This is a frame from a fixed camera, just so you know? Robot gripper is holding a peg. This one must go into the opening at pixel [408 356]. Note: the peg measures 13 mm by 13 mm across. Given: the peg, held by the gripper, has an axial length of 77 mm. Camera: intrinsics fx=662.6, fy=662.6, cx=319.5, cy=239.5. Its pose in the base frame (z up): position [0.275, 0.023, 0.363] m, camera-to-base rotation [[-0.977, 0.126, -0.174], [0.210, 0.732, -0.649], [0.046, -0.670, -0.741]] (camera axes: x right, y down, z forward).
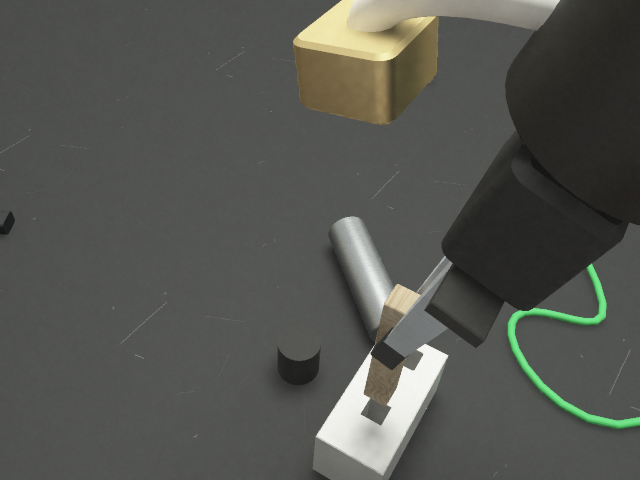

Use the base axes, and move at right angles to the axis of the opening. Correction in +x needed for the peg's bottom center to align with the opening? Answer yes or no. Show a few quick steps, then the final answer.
Move right ≈ 10.0 mm, along [-0.88, 0.48, 0.00]
Move away from the camera ≈ 40.8 mm, along [-0.48, -0.88, 0.00]
x: 10.0 × -0.88 + 40.8 × -0.48 = -28.4 mm
Final answer: No

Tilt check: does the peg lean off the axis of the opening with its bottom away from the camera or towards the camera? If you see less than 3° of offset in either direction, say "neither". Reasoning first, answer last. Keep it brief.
Bottom at (380, 391)
50 mm back along its center line: (394, 336)
If it were straight, that would be at (392, 335)
The difference has a component of 0.5 px towards the camera
At about 1.84 px/mm, that's 0.5 / 1.84 = 0.3 mm
Its top leans asin(0.3 / 50) = 0° that way
Final answer: neither

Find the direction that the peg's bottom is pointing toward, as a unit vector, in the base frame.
[0.01, -0.01, -1.00]

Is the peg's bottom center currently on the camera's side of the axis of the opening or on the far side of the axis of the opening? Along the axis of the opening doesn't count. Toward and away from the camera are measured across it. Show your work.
Bottom at (380, 391), opening at (408, 356)
Gap along the axis ≈ 24.9 mm
Pushed straight in, it lands at (374, 414)
Its miss has a component of 64.6 px towards the camera
Scale that way ≈ 1.58 px/mm
Offset = 64.6 / 1.58 = 40.9 mm
Final answer: Camera's side

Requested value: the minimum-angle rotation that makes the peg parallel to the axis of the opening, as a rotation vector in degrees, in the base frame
[1, 1, 0]

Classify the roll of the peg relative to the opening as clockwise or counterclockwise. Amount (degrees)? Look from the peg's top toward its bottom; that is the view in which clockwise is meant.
0°

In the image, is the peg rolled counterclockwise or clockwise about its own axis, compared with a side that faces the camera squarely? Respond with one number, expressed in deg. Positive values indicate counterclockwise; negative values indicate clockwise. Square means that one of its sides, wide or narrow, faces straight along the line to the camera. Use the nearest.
-14

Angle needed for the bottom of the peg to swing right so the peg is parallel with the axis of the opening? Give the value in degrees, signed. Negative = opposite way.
1

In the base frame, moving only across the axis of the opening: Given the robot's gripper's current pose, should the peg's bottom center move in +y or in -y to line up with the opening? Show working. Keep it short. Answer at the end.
Move right ≈ 10.0 mm, along [-0.88, 0.48, 0.00]
Move away from the camera ≈ 40.8 mm, along [-0.48, -0.88, 0.00]
y: 10.0 × 0.48 + 40.8 × -0.88 = -31.1 mm
Final answer: -y

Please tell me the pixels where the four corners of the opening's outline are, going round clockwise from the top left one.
(402, 342), (424, 353), (413, 371), (392, 359)

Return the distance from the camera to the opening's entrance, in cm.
38.7 cm

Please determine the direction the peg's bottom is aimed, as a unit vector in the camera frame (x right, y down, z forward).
[-0.06, 0.66, 0.75]

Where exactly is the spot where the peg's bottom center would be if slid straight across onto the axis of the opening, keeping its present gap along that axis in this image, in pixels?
(414, 331)
